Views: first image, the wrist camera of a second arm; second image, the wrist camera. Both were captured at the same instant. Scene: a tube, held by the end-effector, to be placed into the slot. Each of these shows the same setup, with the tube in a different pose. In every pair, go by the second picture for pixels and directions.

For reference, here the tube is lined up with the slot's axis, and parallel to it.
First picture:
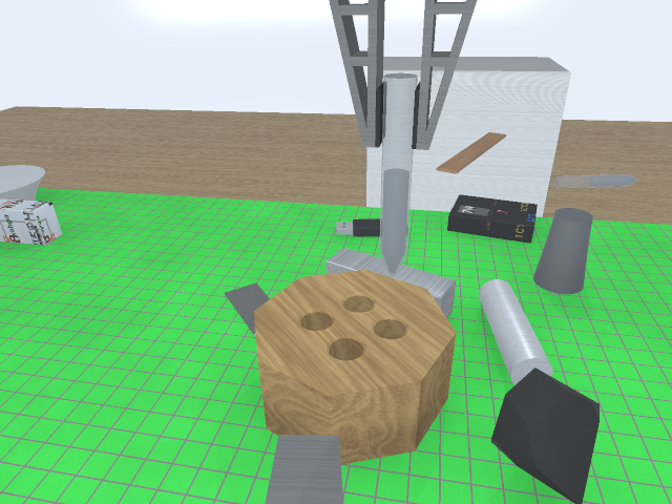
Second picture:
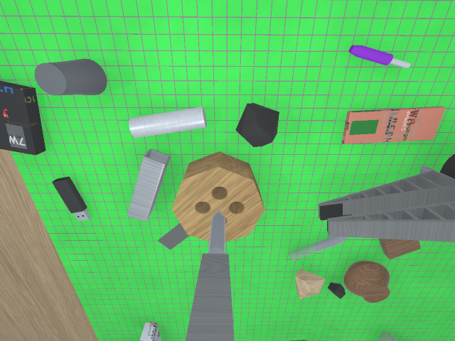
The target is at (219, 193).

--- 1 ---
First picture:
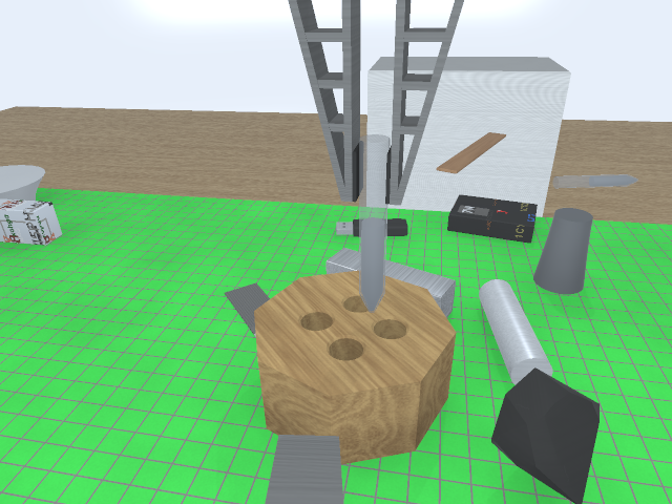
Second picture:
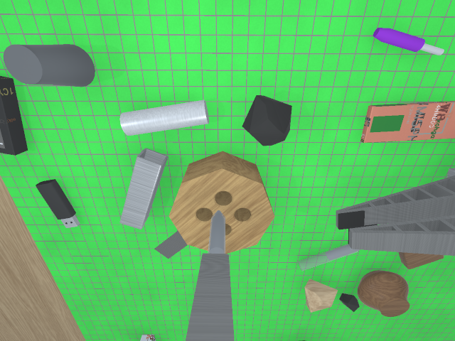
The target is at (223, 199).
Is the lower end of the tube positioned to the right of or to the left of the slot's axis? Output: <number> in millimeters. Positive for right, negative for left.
-3.3

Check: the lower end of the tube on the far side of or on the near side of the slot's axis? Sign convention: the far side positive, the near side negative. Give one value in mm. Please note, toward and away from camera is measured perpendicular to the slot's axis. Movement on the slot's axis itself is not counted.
8.1

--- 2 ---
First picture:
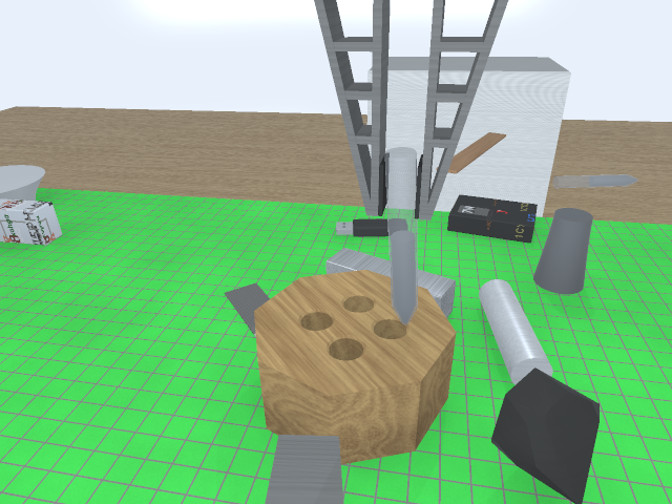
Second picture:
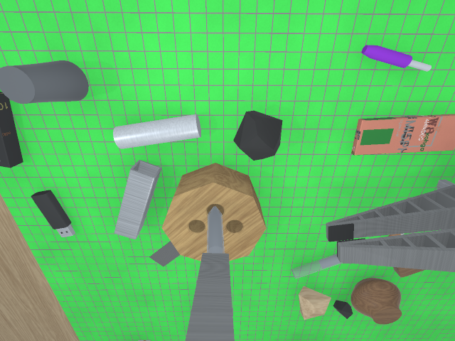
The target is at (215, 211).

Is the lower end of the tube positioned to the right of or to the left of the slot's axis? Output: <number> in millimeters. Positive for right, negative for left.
-0.8

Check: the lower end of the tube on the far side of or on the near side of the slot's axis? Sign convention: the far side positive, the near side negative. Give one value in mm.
-5.8

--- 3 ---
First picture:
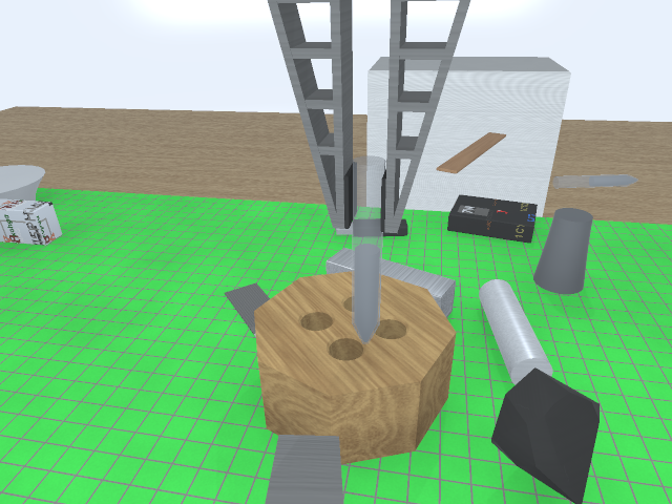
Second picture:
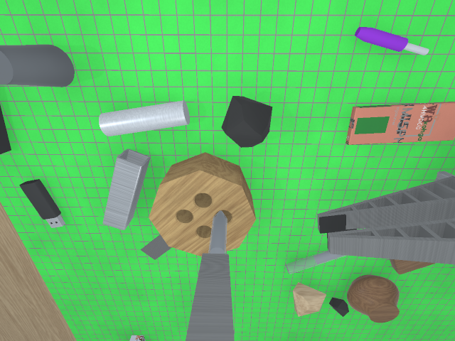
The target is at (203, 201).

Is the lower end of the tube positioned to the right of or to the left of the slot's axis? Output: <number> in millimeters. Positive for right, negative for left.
14.1

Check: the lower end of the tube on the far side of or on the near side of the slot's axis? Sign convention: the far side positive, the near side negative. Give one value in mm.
6.3

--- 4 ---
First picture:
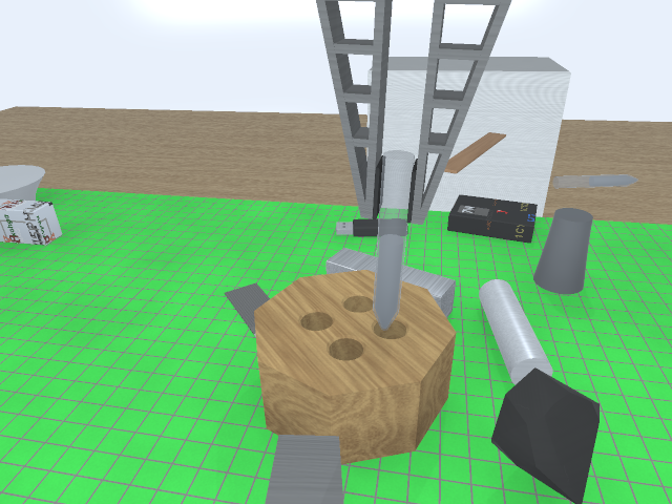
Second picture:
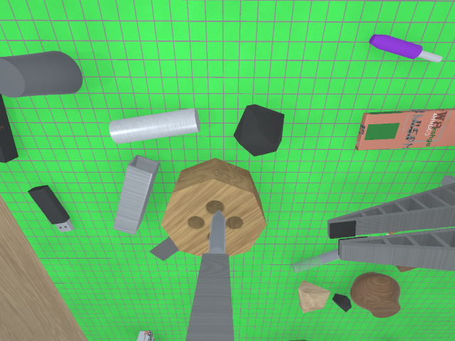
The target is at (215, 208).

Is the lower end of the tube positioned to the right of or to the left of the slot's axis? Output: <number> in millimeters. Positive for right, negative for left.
2.9

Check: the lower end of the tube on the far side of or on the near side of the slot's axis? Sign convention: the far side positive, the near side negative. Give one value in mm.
1.9
